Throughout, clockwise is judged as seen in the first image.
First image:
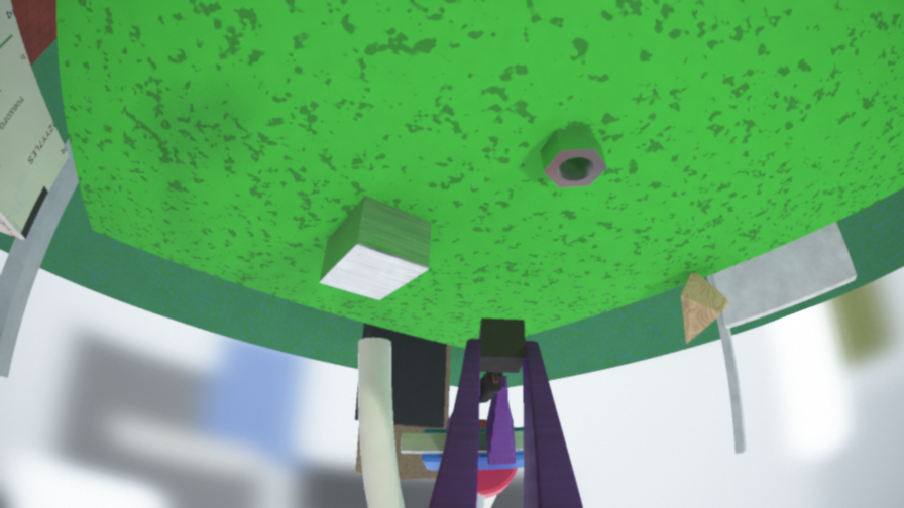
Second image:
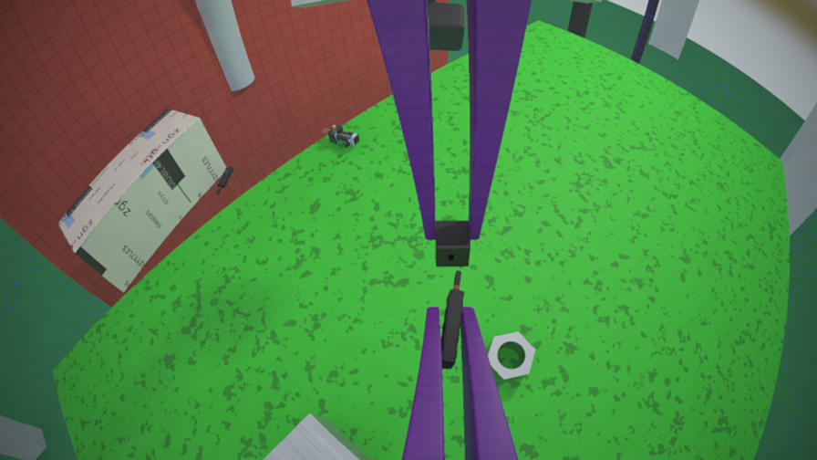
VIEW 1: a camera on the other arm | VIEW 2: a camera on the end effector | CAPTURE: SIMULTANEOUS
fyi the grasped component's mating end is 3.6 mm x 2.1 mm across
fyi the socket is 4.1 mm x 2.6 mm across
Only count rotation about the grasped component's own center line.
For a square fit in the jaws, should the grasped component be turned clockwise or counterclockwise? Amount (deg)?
5° clockwise

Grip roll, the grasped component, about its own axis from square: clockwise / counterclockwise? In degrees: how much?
5° counterclockwise
